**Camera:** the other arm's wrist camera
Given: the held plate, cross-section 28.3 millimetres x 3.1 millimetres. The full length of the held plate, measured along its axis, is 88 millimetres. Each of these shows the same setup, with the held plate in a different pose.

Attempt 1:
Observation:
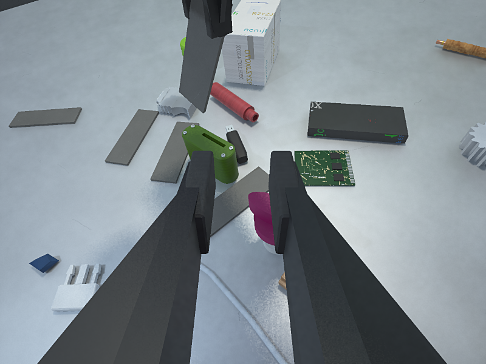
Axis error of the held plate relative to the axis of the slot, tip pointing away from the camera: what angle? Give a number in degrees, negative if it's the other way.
10
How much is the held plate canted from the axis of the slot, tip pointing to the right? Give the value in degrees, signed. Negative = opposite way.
-19
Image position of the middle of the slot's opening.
(213, 139)
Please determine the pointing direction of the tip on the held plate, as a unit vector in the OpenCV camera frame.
[-0.28, 0.49, 0.83]
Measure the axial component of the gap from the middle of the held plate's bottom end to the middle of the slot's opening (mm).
46.9

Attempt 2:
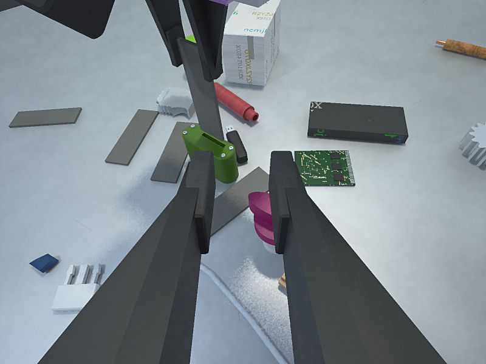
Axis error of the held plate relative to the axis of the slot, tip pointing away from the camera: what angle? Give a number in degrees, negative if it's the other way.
0
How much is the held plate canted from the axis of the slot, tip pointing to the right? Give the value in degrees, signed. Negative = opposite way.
0
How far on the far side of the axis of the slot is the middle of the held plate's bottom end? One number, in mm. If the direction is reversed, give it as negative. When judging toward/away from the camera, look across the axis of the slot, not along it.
0.0
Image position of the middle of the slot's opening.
(213, 139)
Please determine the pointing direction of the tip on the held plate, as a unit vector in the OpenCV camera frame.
[0.08, 0.58, 0.81]
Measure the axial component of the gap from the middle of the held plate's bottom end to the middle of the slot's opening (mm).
7.1

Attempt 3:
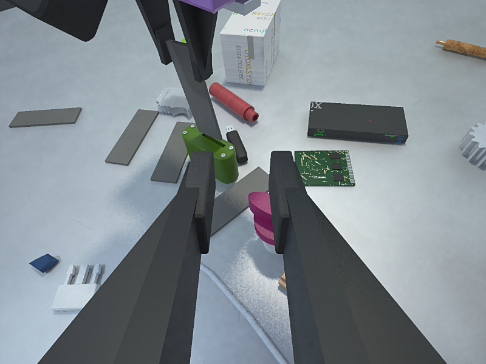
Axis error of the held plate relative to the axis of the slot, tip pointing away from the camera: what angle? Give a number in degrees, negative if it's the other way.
-4
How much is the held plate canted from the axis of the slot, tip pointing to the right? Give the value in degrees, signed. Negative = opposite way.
4
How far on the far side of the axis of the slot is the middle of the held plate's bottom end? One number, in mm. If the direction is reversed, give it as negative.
1.4
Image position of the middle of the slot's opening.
(213, 139)
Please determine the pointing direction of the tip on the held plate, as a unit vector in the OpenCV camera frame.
[0.17, 0.62, 0.77]
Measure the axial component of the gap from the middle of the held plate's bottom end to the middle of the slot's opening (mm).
5.4

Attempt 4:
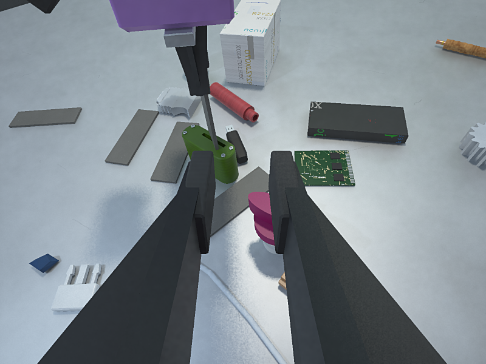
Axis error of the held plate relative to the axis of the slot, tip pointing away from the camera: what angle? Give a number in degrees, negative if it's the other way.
3
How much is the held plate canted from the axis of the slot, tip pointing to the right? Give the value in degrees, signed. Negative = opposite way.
-1
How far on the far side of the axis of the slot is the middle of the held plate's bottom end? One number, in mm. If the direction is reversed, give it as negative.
0.0
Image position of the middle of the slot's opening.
(213, 139)
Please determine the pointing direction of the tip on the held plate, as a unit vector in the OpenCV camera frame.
[0.06, 0.55, 0.83]
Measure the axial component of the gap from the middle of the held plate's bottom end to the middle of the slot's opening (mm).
0.8

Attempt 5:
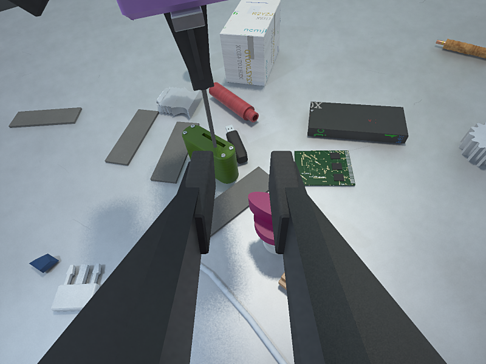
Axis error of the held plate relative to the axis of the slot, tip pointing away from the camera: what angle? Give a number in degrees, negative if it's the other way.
3
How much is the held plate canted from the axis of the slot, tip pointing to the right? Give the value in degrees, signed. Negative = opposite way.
-1
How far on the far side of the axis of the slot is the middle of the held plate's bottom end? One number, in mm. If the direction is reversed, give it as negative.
-3.9
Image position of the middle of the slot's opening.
(213, 139)
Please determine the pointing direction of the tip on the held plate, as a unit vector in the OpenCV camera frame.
[0.05, 0.55, 0.83]
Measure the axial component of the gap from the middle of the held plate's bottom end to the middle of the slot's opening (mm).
8.4

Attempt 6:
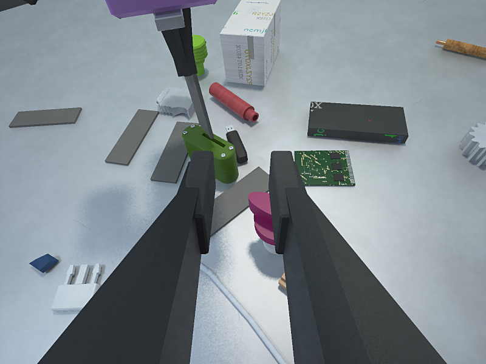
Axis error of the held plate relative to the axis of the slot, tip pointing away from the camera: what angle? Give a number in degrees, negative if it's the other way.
-7
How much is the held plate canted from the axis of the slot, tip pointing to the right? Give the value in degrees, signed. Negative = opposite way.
2
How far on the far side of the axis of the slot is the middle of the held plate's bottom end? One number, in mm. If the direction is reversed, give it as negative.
5.8
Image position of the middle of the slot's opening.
(213, 139)
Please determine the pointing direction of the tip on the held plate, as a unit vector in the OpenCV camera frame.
[0.15, 0.67, 0.73]
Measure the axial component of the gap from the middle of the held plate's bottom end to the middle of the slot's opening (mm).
7.5

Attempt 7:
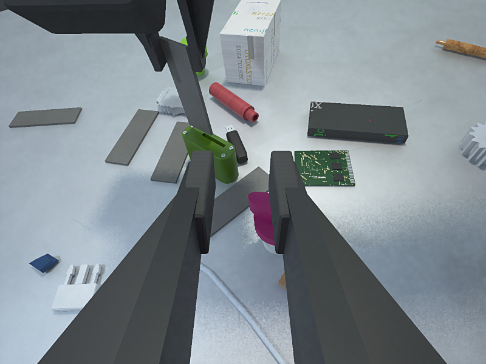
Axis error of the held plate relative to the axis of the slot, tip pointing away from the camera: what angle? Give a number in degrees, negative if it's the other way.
1
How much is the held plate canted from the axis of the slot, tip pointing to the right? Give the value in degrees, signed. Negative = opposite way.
2
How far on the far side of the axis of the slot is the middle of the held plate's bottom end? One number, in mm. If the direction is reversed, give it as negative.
12.8
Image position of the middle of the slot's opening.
(213, 139)
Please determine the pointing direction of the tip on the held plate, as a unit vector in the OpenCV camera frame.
[0.11, 0.56, 0.82]
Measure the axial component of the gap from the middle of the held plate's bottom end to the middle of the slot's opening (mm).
5.2

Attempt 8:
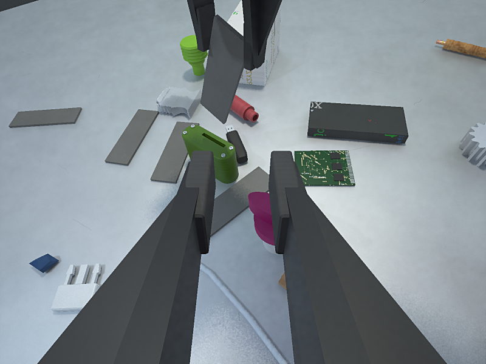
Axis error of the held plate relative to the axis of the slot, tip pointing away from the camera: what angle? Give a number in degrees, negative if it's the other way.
18
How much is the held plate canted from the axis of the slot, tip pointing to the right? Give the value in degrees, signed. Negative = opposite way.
-14
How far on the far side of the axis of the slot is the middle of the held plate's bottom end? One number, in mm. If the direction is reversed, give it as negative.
3.0
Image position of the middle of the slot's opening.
(213, 139)
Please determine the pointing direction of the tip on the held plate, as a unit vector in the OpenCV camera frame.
[-0.23, 0.35, 0.91]
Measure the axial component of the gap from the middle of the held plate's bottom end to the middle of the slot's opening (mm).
29.2
